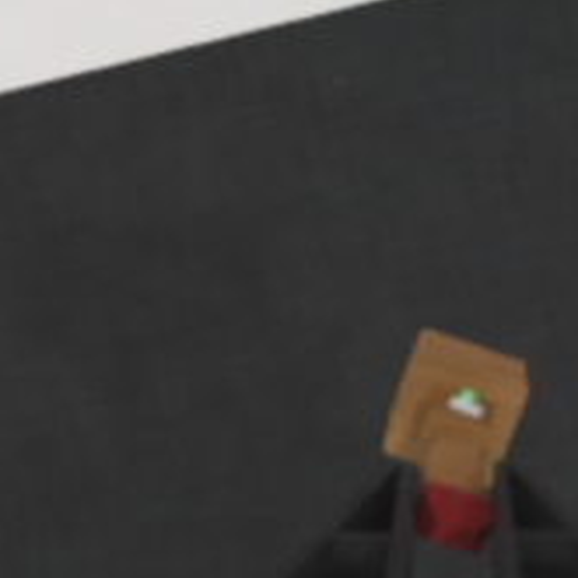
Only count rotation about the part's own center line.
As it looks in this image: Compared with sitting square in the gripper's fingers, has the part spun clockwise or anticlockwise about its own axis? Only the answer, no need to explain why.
clockwise
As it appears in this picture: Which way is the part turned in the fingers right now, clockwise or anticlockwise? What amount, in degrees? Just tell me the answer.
clockwise, 20°
